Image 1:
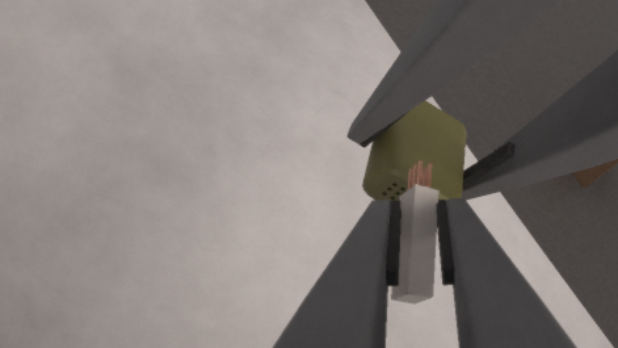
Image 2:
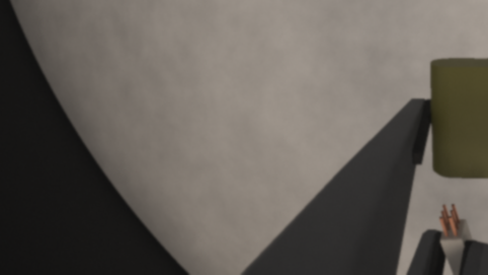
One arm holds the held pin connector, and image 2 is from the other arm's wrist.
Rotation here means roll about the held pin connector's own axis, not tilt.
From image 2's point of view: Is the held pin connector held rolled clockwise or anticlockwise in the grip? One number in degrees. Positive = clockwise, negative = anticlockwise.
-28

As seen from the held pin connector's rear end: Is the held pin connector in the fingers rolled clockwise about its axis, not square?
yes

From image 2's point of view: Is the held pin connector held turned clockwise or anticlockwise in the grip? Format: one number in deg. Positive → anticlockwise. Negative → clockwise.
28

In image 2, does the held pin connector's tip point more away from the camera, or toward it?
toward
